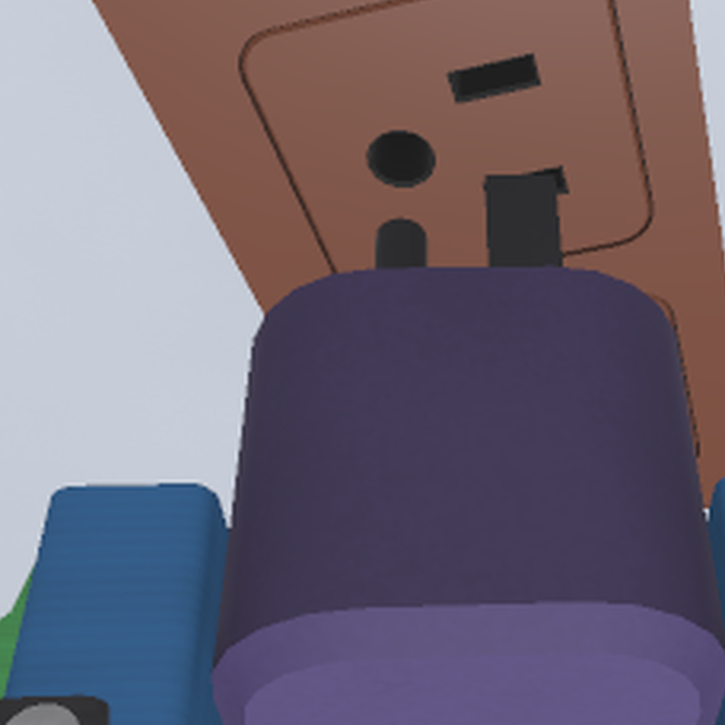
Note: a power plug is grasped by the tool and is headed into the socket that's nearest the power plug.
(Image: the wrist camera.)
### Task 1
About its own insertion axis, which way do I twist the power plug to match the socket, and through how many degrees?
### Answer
Counterclockwise, through 14 degrees.

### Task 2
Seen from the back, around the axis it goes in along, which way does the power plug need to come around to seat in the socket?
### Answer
Counterclockwise

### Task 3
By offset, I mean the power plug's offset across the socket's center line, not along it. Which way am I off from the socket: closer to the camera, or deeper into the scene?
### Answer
Deeper into the scene.

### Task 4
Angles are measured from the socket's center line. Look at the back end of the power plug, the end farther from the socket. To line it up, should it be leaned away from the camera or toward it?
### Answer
Toward it
